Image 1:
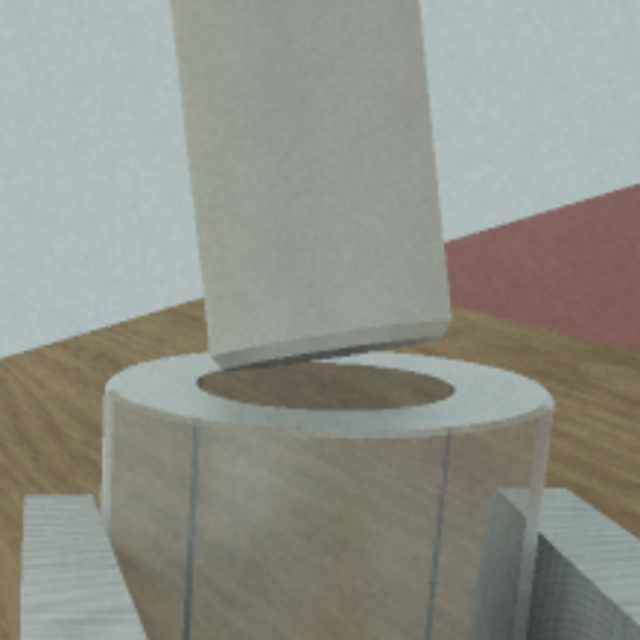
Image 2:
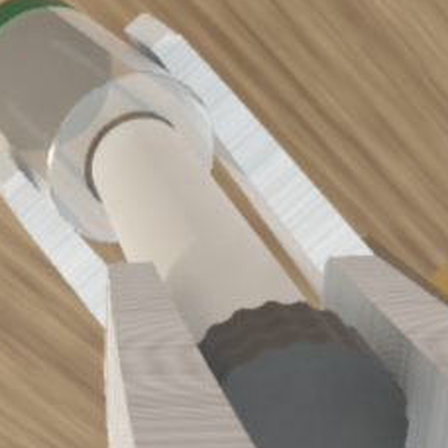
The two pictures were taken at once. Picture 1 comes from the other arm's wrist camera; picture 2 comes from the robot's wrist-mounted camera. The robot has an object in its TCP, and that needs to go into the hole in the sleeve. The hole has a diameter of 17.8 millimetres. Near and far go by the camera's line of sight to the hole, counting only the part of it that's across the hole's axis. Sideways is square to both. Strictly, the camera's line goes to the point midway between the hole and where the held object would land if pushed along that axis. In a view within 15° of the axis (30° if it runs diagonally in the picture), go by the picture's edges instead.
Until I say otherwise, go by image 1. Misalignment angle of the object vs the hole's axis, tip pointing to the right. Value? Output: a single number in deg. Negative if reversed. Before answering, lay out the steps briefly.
Tip at [330, 354]
20 mm back along its center line: [299, 63]
If it were straight, that would be at [353, 52]
The difference has a component of 54.4 px to the left
At about 15.21 px/mm, that's 54.4 / 15.21 = 3.6 mm
Its tail end leans asin(3.6 / 20) = 10° that way, so its tip points to the right
So: +10

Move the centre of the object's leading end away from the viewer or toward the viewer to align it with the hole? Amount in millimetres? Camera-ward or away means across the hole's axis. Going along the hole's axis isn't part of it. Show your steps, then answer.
Image 1: tip at [330, 354], hole at [323, 385]
Image 2: tip at [139, 165], hole at [132, 161]
Let g be the gap along the axis, d the offset away from image 1's camera, and s the offset to the right in image 1
s ≈ 0.3 mm
In image 1 it looks 2.1 mm out along the axis: 0.98 g + 0.19 d = 2.1
In image 2 it looks 1.3 mm out along the axis: 0.52 g - 0.8 d + 0.31 s = 1.3
Solving: g = 2.2 mm, d = -0.1 mm
So: away, 0.1 mm

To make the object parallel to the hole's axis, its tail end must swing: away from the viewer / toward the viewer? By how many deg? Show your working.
If it were straight, the object would be seen about 80° from end-on
It's seen about 92° from end-on
Its tail end leans 92 - 80 = 12° away from the viewer, so its tip points toward the viewer
So: toward, 12 degrees
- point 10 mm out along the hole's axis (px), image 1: [334, 240]
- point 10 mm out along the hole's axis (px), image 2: [156, 182]
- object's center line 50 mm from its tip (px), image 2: [195, 260]
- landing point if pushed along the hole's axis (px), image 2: [134, 160]
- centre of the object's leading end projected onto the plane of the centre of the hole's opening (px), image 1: [328, 385]

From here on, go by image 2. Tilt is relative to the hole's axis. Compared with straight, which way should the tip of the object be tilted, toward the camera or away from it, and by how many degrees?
Toward the camera, 15°

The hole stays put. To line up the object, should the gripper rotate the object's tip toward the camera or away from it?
Rotate the tip 15° toward the camera.

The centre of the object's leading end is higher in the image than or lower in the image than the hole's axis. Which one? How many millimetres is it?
higher, 0.3 mm
